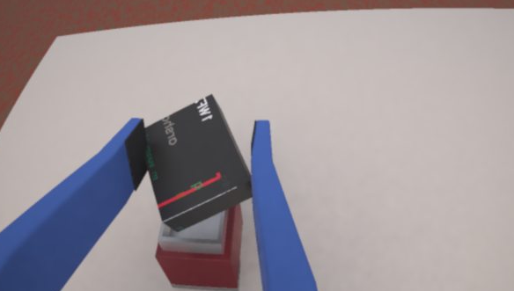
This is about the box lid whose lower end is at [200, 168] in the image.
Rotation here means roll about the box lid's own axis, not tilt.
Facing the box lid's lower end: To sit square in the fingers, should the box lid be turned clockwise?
no
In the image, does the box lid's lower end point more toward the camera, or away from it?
away
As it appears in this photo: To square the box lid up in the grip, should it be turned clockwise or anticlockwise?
clockwise
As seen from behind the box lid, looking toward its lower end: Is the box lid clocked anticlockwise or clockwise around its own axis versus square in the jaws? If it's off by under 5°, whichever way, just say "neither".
anticlockwise
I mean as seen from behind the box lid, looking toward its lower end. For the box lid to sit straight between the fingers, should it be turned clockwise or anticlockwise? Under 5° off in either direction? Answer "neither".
clockwise
